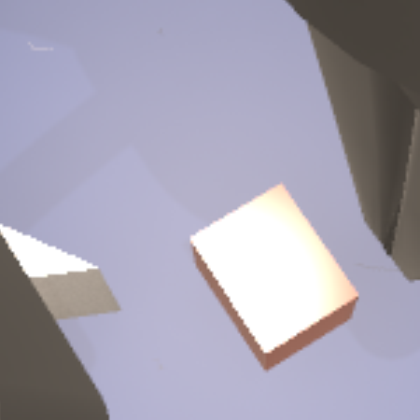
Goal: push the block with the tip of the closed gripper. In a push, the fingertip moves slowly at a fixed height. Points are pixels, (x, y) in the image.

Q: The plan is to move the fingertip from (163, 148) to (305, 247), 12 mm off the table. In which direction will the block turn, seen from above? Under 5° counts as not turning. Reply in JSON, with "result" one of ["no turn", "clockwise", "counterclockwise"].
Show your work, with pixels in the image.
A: In the image, it goes mostly right.
The center of mass is at (273, 280). Projected to the push's height, it's at (273, 274).
The push's line passes above the center of mass.
Pushing right, above the center of mass, turns it clockwise.
Answer: {"result": "clockwise"}
